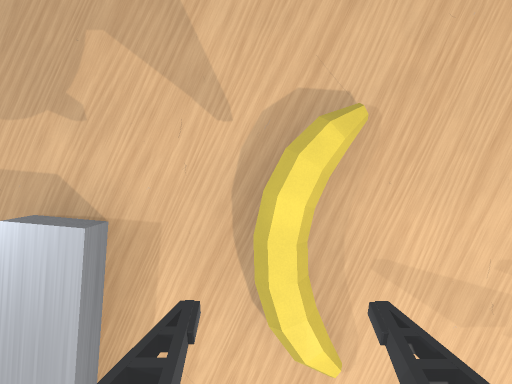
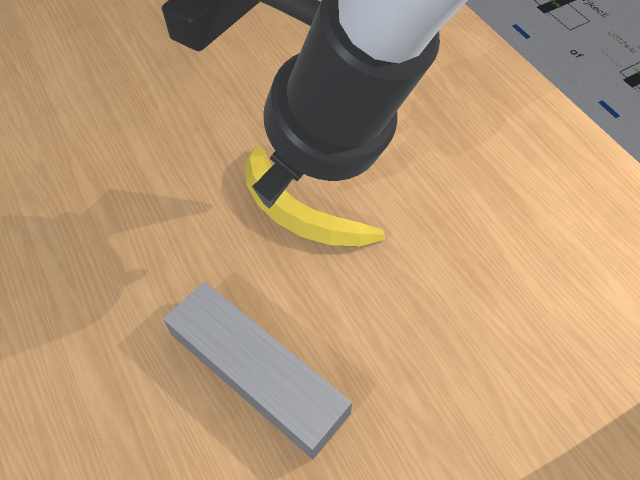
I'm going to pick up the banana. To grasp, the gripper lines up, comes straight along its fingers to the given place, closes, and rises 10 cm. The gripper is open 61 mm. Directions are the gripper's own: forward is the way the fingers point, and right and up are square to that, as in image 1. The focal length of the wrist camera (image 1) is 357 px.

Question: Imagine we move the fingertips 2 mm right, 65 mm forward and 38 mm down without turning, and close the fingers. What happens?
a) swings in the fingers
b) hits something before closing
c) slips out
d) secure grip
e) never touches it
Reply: d

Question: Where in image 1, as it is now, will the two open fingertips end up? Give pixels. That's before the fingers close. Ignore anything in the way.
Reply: (224, 281) and (330, 282)
